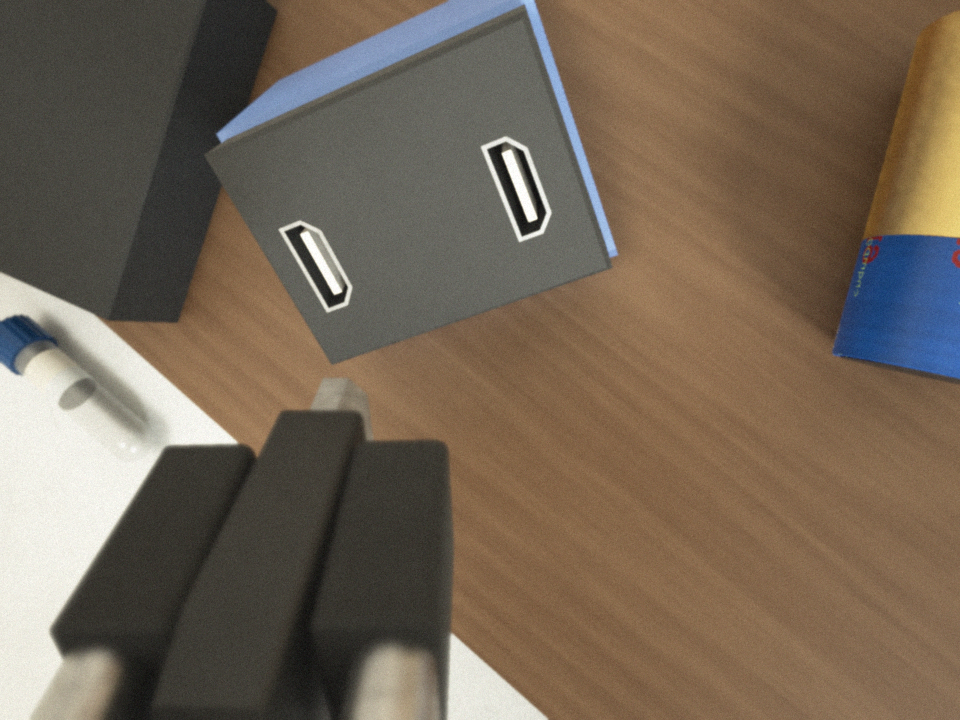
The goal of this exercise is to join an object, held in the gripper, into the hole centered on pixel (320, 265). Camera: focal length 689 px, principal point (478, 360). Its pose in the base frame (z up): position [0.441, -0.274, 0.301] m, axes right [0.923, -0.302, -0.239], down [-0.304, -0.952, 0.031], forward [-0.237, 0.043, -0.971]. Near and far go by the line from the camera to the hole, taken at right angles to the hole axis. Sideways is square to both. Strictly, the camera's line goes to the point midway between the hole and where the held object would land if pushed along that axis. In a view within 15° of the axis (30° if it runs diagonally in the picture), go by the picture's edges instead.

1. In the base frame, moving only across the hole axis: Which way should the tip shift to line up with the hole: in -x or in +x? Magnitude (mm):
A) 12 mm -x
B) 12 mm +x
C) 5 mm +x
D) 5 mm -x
A
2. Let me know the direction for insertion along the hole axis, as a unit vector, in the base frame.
[0.00, 0.52, -0.85]
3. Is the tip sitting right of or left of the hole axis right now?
right
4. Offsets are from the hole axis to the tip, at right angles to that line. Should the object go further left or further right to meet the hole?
left
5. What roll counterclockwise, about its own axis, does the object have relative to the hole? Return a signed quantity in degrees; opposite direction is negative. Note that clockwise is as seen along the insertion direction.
-21
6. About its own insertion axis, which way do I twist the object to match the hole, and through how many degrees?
Counterclockwise, through 21 degrees.
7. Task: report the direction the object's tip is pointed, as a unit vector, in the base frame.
[0.00, 0.52, -0.85]
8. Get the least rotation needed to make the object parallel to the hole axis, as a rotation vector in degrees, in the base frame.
[0, 0, 0]
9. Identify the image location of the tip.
(352, 429)
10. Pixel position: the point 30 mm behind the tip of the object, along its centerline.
(270, 674)
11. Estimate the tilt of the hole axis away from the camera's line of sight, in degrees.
28°
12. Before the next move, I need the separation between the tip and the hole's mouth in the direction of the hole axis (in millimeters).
40 mm
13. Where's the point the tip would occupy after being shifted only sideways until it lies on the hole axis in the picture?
(232, 412)
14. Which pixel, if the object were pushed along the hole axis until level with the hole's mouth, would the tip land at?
(403, 278)
